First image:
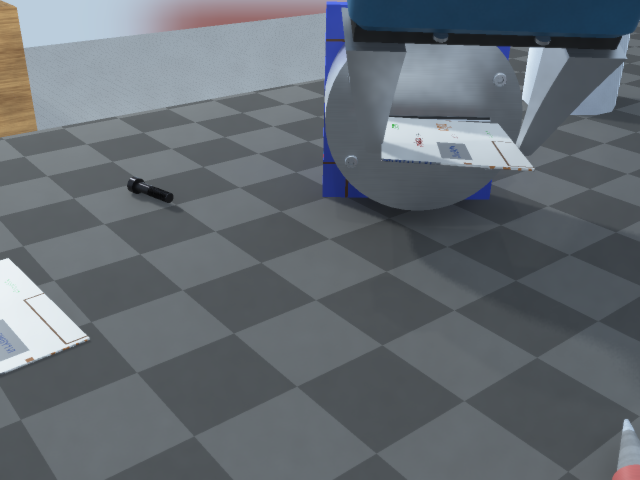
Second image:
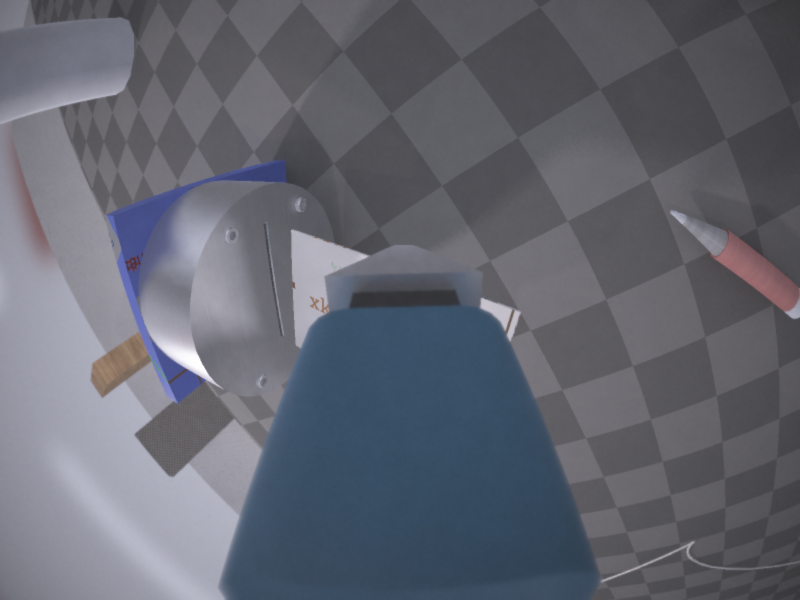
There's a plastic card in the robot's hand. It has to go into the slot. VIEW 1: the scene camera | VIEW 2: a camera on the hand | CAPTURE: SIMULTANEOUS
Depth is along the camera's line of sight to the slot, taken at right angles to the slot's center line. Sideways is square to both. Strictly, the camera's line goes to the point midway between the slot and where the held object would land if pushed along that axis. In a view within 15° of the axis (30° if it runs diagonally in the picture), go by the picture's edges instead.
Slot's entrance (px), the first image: [434, 118]
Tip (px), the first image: [439, 120]
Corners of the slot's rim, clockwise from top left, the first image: [380, 115], [488, 117], [488, 120], [380, 118]
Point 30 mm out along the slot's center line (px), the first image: [443, 138]
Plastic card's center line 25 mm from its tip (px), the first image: [444, 131]
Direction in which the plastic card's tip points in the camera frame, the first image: [0.09, -0.34, 0.94]
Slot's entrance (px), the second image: [273, 284]
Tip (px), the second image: [293, 292]
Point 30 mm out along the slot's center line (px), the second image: [331, 299]
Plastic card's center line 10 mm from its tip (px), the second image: [311, 300]
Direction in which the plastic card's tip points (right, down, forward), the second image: [-0.85, -0.34, 0.40]
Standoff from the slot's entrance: 13 mm
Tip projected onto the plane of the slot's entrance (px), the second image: [269, 285]
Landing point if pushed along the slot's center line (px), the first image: [435, 112]

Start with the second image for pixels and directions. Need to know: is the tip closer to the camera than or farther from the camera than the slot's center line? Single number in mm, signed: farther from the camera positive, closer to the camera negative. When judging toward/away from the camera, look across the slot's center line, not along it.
-2

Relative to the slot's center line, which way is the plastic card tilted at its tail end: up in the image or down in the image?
Down

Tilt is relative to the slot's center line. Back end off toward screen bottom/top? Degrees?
Toward screen bottom, 8.0°

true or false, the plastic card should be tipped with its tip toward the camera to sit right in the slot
true

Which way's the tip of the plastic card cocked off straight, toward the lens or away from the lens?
Away
